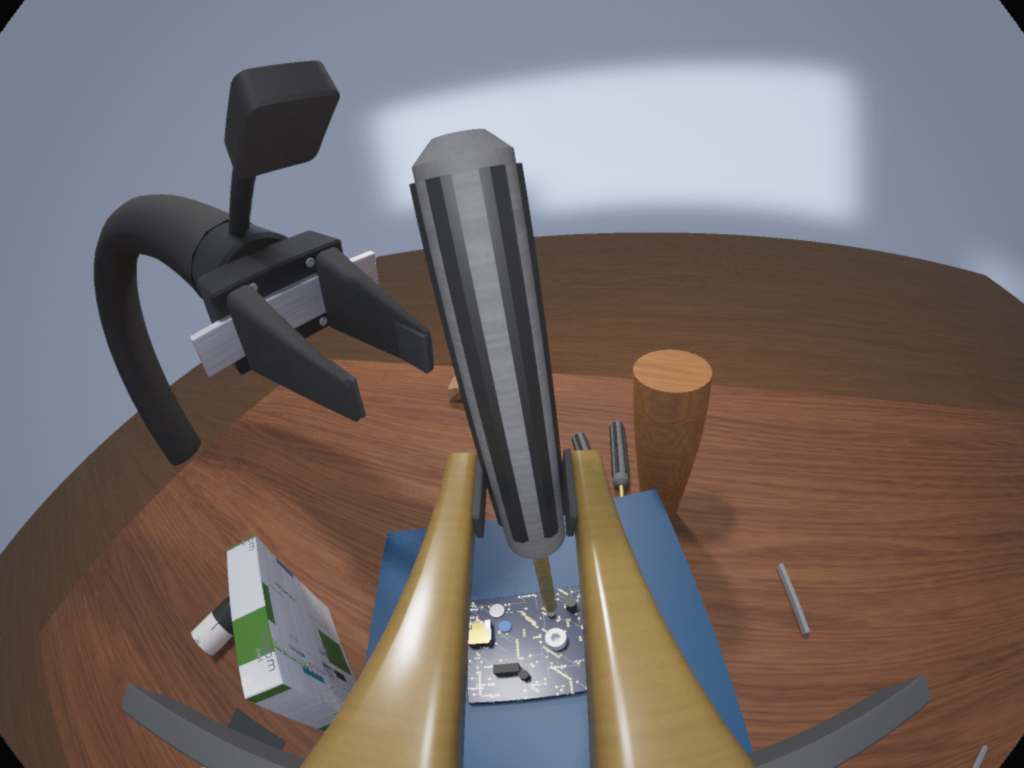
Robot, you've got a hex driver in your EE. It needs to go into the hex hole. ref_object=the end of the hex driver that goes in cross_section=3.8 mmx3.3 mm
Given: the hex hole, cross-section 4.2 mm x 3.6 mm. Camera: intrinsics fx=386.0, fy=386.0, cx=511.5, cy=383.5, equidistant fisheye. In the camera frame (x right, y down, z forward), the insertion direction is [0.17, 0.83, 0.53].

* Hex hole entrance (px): (555, 637)
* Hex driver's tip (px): (550, 607)
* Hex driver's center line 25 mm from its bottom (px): (542, 567)
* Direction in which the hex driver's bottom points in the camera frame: [0.16, 0.84, 0.52]
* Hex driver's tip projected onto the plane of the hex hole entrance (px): (562, 653)
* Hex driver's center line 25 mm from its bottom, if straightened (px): (540, 568)
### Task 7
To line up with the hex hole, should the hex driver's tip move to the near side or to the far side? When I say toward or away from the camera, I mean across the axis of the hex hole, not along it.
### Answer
Far side
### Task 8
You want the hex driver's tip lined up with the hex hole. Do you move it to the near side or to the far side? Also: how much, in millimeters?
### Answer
8 mm to the far side
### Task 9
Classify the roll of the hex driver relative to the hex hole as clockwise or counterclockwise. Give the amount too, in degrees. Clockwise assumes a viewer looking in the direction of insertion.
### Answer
Hard to tell from this view: probably between 10° clockwise and 19° counterclockwise. A closer look or another angle would help.
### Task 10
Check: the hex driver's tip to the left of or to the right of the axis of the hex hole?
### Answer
Right
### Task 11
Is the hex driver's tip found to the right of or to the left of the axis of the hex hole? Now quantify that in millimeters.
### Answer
1 mm right
